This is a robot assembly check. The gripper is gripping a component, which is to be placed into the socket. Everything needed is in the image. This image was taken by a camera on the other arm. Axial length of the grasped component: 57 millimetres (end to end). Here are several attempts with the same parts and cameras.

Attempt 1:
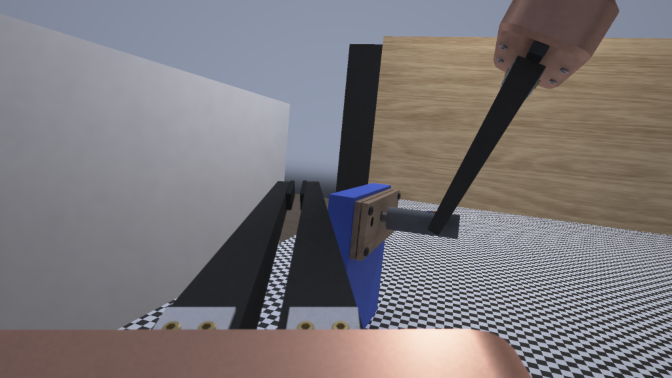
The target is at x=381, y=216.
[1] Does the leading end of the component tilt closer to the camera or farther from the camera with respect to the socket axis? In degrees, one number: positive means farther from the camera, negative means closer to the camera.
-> 0

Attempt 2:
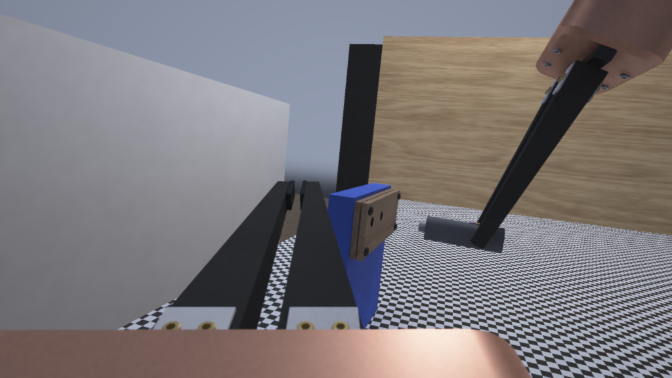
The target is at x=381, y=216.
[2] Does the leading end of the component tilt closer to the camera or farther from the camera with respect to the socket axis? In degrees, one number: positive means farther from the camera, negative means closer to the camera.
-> -1

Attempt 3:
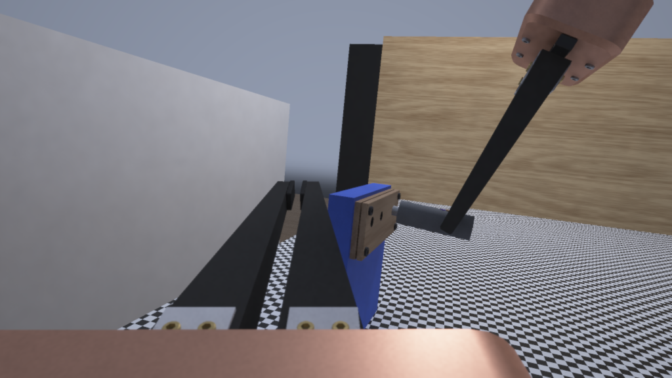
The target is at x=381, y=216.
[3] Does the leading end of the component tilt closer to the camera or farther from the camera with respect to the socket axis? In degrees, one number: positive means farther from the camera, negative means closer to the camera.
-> -2

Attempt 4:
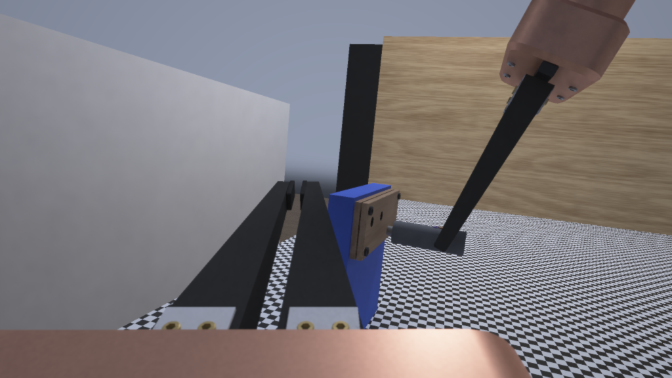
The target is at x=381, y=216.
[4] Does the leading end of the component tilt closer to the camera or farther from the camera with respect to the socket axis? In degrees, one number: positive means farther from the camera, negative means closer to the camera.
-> 0

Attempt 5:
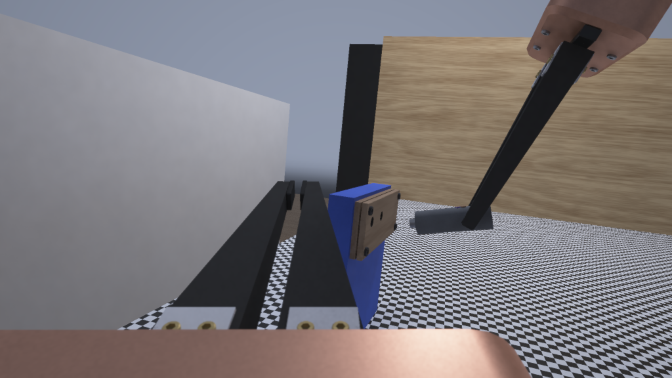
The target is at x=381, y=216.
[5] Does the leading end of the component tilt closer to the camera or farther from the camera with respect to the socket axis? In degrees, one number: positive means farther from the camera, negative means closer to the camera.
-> 3

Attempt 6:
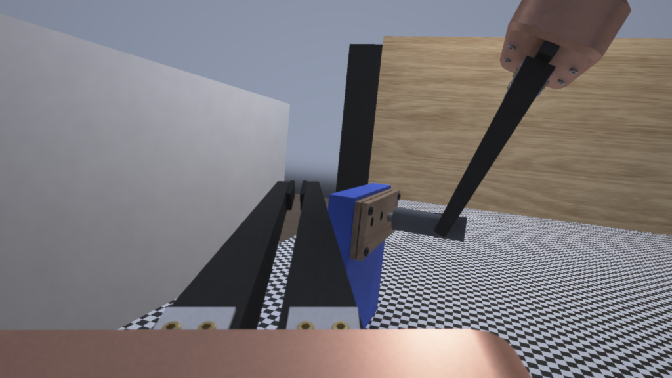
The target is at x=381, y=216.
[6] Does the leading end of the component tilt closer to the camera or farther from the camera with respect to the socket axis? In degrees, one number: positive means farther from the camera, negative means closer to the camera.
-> 0

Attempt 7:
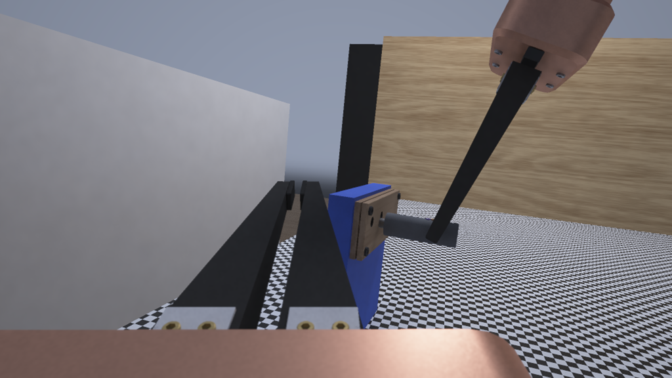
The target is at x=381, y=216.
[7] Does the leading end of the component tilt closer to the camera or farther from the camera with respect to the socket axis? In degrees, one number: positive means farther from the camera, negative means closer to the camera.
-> 0

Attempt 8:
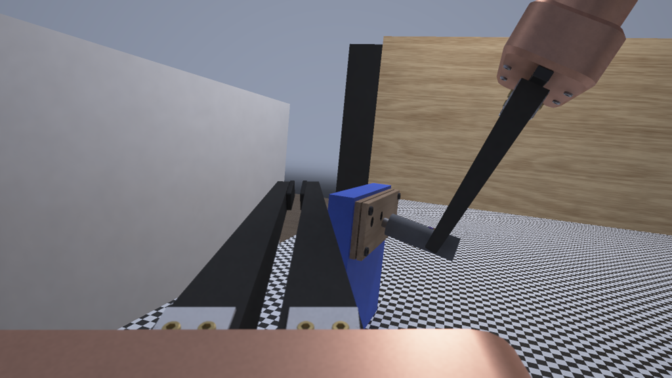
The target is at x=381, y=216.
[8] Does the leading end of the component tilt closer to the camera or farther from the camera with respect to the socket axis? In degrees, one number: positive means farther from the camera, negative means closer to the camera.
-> 1
